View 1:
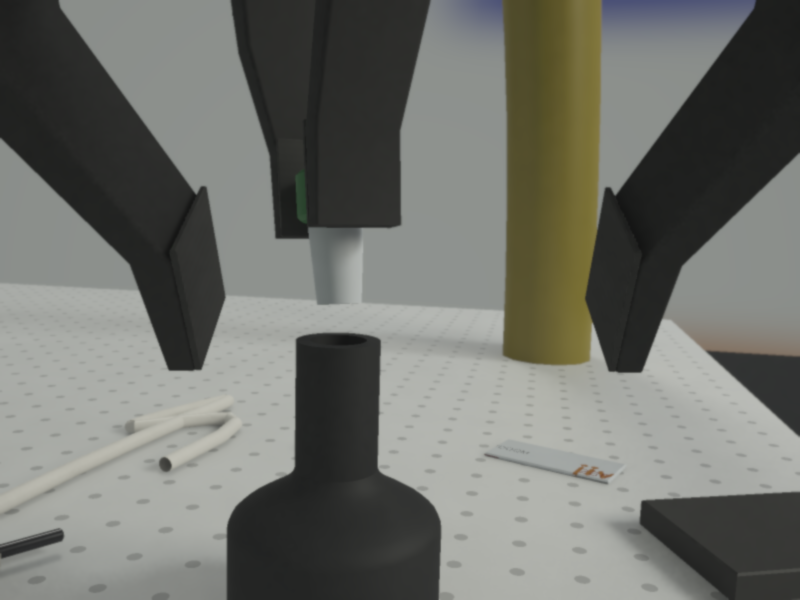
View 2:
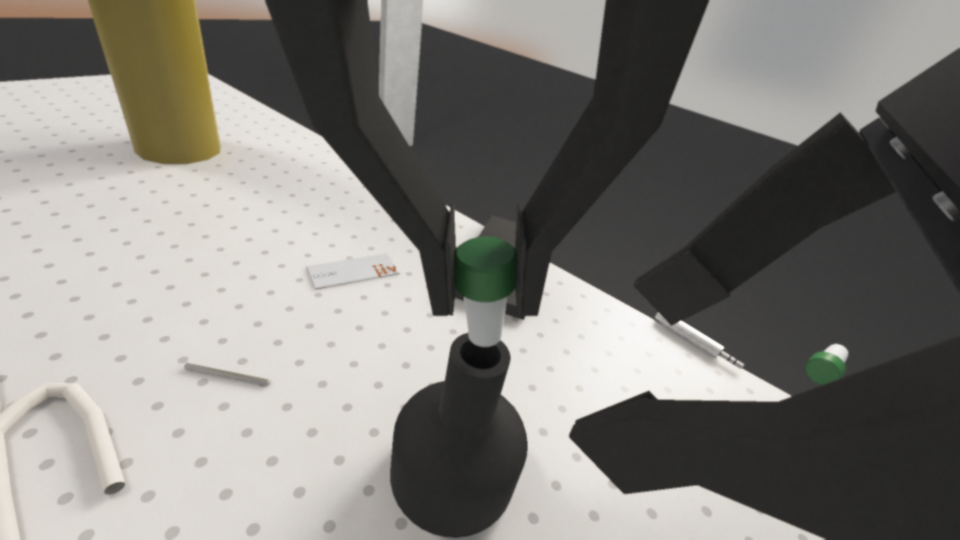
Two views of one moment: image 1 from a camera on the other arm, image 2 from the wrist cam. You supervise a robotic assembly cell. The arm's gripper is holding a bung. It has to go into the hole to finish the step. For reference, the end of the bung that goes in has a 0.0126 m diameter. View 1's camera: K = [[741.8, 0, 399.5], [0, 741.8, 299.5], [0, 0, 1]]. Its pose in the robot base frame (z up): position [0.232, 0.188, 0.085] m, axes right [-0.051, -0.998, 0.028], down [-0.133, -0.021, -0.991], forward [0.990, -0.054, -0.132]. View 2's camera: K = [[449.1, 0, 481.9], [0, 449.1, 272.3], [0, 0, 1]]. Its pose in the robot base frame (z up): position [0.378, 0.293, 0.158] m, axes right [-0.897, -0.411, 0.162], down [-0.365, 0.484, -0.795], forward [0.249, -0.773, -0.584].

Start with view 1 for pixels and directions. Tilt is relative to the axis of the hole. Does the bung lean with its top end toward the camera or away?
away
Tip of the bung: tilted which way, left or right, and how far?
3.7° to the right
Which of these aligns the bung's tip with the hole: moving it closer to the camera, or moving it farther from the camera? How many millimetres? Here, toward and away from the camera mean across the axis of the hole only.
farther, 0.1 mm
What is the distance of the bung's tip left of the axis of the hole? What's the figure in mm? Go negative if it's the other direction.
0.0
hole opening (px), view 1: (338, 339)
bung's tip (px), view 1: (339, 304)
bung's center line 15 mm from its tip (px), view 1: (336, 240)
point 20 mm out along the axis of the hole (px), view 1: (340, 255)
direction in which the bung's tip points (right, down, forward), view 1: [0.05, 1.00, -0.01]
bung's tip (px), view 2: (485, 334)
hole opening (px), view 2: (480, 353)
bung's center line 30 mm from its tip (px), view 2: (485, 255)
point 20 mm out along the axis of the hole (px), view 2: (491, 307)
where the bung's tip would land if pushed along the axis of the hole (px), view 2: (480, 353)
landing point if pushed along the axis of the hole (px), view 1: (338, 339)
